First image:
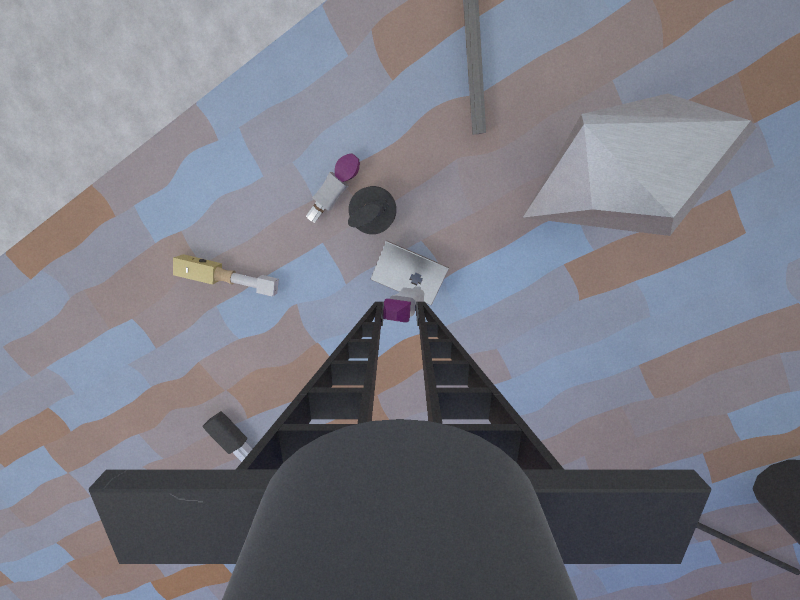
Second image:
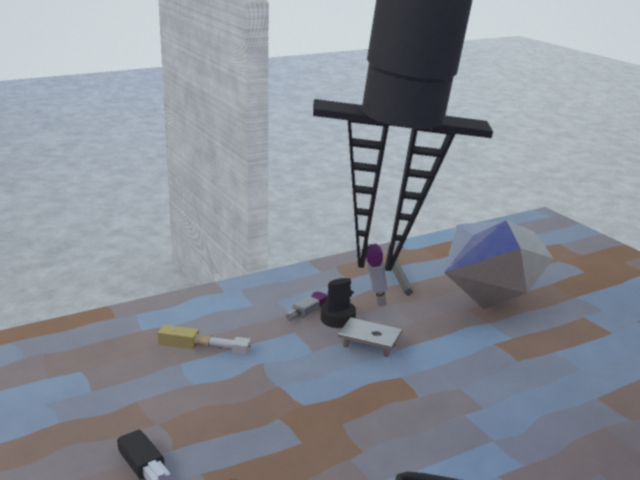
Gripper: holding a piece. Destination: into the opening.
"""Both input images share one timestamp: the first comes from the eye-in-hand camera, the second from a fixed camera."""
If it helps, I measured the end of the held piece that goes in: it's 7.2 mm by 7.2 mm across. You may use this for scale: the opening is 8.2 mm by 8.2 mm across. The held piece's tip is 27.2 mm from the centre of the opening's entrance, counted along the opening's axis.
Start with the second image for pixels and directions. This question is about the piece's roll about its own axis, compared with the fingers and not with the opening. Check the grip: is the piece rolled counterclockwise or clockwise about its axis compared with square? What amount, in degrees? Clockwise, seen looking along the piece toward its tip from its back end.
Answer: 4° clockwise
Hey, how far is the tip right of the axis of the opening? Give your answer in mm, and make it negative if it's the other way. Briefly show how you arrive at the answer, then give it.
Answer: Tip at (382, 304), opening at (376, 333)
Gap along the axis ≈ 27.2 mm
Pushed straight in, it lands at (380, 333)
Its miss has a component of 3.4 px right
Scale that way ≈ 1.23 px/mm
Offset = 3.4 / 1.23 = 2.8 mm
=> 2.8
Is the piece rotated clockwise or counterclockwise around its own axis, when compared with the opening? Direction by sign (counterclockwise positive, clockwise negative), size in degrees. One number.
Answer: 20
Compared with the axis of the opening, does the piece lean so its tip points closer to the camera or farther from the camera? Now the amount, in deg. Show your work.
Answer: Tip at (382, 304)
50 mm back along its center line: (373, 246)
If it were straight, that would be at (386, 248)
The difference has a component of 1.7 px farther from the camera
At about 0.54 px/mm, that's 1.7 / 0.54 = 3.1 mm
Its back end leans asin(3.1 / 50) = 4° that way, so its tip points closer to the camera
=> 4° closer
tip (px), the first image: (417, 292)
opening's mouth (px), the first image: (416, 279)
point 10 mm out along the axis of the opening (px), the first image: (415, 283)
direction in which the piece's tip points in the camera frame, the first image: [0.29, -0.23, 0.93]
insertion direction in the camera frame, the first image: [0.10, -0.33, 0.94]
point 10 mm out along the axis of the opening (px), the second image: (377, 322)
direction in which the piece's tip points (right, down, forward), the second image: [0.17, 0.93, 0.33]
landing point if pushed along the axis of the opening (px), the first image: (420, 279)
